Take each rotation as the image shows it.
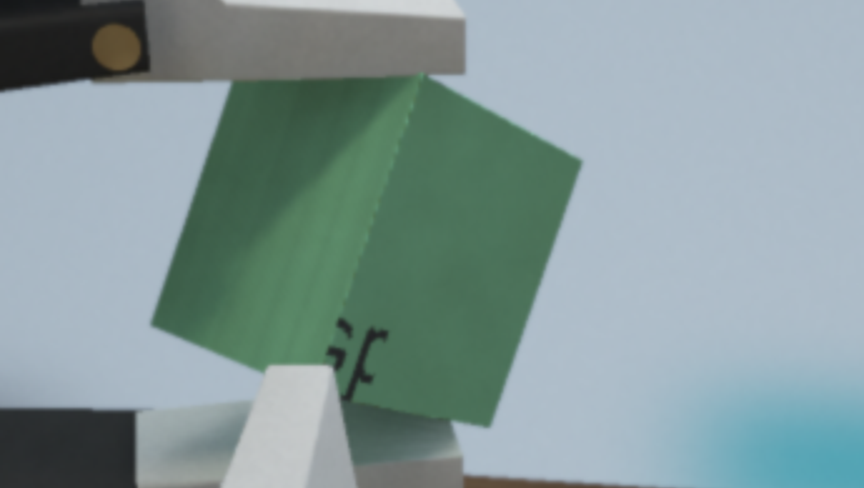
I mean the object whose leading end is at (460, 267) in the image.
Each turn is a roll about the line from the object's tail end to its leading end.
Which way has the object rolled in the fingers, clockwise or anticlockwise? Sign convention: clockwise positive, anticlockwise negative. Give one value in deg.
+30

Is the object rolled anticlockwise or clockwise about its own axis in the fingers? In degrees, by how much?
30° clockwise
